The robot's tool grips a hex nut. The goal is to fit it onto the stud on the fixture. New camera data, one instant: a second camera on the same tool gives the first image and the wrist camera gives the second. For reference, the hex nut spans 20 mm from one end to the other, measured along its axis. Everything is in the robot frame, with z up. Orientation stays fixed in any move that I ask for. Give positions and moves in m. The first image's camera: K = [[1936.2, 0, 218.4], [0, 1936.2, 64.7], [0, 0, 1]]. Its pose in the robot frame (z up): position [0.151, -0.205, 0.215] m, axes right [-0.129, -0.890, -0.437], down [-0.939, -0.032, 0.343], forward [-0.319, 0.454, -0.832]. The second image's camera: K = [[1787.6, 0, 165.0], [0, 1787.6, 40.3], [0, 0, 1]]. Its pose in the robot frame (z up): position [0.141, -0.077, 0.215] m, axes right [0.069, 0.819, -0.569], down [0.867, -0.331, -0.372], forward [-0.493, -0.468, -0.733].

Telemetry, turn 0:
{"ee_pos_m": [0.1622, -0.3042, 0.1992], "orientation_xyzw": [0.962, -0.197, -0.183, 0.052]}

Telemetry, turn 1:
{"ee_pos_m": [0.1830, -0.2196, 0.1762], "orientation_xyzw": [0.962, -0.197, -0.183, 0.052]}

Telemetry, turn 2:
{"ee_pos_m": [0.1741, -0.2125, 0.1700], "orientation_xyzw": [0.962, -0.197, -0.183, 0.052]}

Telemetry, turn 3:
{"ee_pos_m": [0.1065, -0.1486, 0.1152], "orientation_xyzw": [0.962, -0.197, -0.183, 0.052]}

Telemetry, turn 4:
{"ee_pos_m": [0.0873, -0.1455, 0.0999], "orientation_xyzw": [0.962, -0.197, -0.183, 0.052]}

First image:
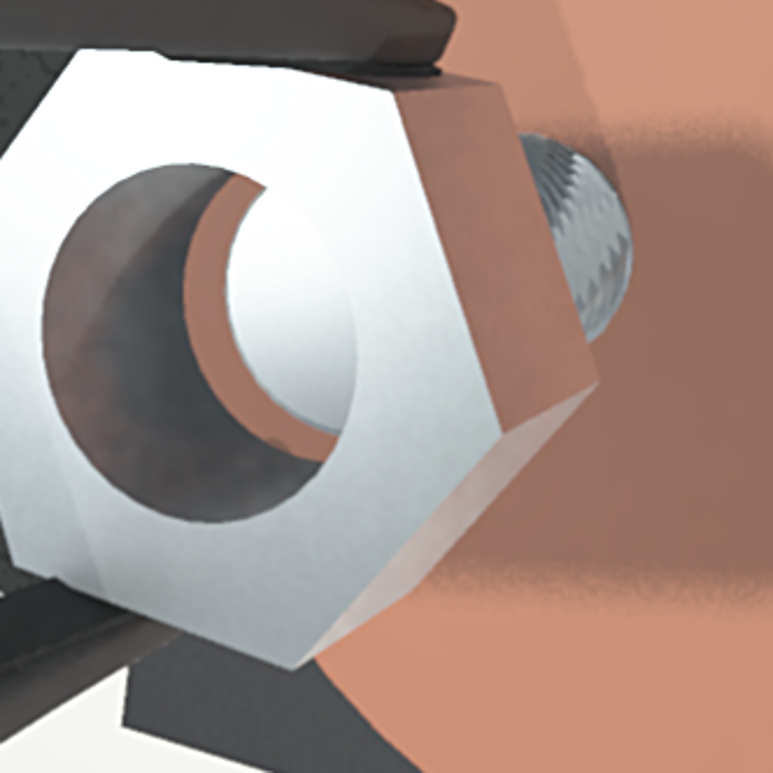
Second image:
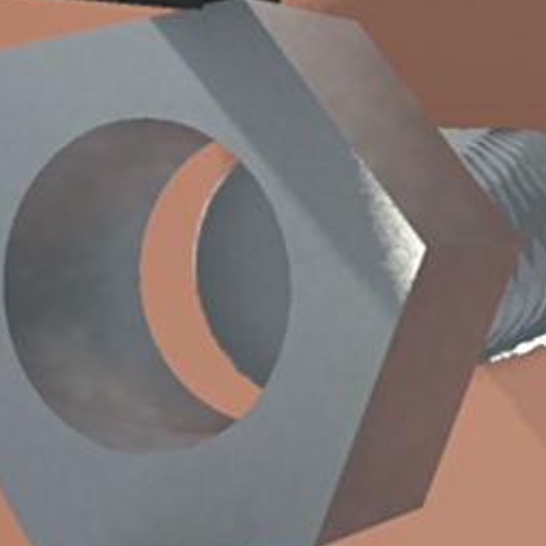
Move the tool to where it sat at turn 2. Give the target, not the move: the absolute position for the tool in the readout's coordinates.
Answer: [0.1741, -0.2125, 0.1700]
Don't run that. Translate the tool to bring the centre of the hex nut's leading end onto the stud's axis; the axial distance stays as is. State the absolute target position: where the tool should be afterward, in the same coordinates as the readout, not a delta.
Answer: [0.0873, -0.1455, 0.0999]
